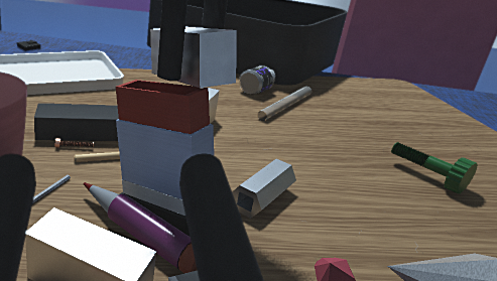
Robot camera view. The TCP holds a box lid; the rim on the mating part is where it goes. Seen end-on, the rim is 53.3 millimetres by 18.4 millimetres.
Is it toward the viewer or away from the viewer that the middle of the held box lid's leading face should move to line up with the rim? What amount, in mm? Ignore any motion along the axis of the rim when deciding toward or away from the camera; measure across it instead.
Unclear from this view: probably between 19.0 mm toward and 9.0 mm toward. I'd look again from closer, or from another side.
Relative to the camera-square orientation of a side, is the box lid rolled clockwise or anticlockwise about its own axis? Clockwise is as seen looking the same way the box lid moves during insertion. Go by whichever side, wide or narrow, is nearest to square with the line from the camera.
Anticlockwise
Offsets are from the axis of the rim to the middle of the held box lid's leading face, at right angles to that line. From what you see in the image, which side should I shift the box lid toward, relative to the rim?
The left
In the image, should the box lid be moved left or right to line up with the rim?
Left
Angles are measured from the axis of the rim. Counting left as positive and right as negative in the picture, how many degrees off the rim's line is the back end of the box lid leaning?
-2°
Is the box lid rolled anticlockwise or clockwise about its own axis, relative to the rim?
Clockwise
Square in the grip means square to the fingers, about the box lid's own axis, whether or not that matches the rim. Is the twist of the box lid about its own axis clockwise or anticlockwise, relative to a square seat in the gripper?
Clockwise
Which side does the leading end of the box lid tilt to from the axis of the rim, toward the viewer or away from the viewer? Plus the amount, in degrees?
3° toward
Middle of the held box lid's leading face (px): (190, 78)
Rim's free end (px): (159, 87)
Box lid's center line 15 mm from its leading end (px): (189, 52)
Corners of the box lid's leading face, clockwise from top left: (151, 73), (182, 70), (235, 83), (199, 88)
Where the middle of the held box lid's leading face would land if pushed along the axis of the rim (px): (190, 80)
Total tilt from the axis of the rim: 3°
